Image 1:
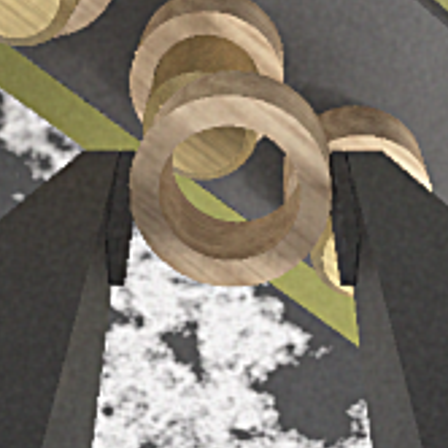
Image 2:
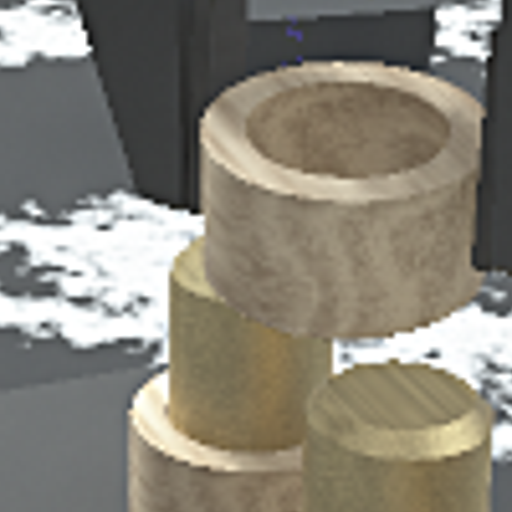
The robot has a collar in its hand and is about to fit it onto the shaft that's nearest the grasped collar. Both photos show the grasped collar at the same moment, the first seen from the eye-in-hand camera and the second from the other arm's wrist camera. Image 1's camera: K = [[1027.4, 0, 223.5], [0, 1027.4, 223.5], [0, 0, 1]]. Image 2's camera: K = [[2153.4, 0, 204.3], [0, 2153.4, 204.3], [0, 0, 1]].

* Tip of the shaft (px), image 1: (199, 132)
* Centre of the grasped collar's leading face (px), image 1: (236, 161)
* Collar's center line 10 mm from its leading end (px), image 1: (231, 183)
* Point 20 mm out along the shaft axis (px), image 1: (190, 188)
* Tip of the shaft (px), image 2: (400, 393)
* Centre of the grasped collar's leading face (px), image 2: (343, 263)
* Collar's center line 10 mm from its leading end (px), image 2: (346, 171)
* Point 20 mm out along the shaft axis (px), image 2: (411, 202)
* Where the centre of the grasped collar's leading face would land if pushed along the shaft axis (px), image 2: (338, 382)
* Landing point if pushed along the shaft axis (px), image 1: (239, 127)

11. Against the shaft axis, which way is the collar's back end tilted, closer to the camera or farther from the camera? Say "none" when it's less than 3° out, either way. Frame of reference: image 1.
Closer

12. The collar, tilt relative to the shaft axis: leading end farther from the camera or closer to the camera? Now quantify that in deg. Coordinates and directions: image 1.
Farther, 6.7°

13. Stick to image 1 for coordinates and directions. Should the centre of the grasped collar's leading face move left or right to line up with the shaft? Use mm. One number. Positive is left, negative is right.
6

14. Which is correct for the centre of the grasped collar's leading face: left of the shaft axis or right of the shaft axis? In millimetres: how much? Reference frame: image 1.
Right, 6 mm

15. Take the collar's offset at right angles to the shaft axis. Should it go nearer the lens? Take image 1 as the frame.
No

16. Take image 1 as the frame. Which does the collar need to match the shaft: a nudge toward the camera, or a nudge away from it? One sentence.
It needs a nudge away from the camera.

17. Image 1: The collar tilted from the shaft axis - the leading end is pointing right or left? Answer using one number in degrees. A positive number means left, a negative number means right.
-2.8
